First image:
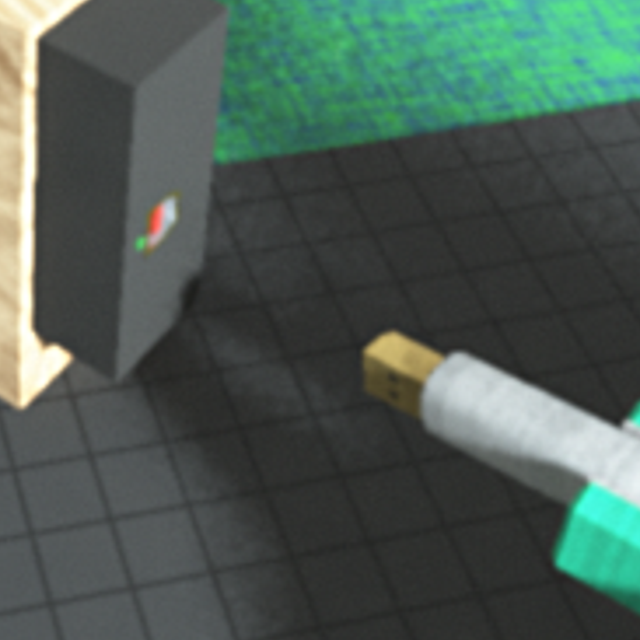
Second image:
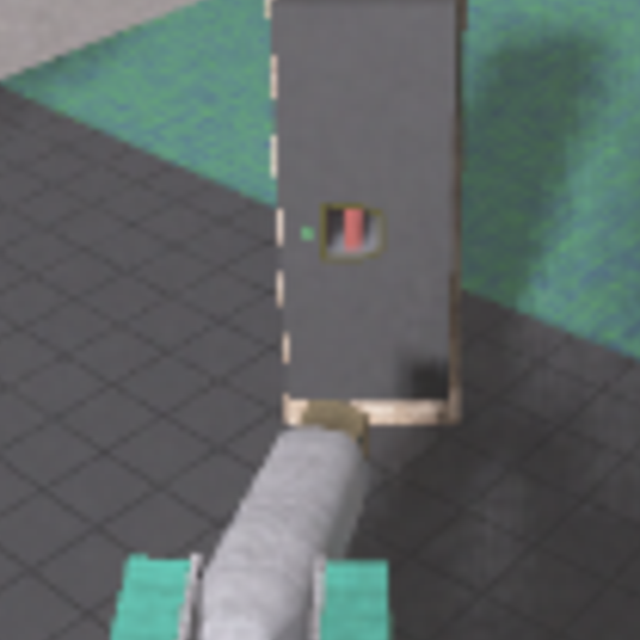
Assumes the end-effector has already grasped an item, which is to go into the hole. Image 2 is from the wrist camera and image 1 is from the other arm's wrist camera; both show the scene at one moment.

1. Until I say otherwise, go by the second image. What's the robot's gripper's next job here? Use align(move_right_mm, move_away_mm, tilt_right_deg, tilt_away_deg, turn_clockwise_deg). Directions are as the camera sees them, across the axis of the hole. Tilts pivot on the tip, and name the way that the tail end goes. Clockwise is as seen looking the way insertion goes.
align(-0.3, -4.3, 9, 12, 0)
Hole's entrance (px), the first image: (162, 220)
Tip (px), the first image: (378, 358)
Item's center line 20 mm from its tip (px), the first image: (487, 413)
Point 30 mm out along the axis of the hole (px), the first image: (319, 305)
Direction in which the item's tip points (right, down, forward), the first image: [-0.67, -0.30, 0.67]
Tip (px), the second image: (339, 429)
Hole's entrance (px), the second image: (351, 232)
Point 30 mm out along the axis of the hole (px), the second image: (343, 349)
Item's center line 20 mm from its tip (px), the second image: (304, 506)
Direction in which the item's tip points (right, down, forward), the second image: [0.14, -0.19, 0.97]
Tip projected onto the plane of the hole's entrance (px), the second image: (352, 257)
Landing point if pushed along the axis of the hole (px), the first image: (160, 238)
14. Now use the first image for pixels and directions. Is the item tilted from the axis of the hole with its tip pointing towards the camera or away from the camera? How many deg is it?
15° away
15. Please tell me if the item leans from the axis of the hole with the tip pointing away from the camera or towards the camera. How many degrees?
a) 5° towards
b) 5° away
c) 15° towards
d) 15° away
d
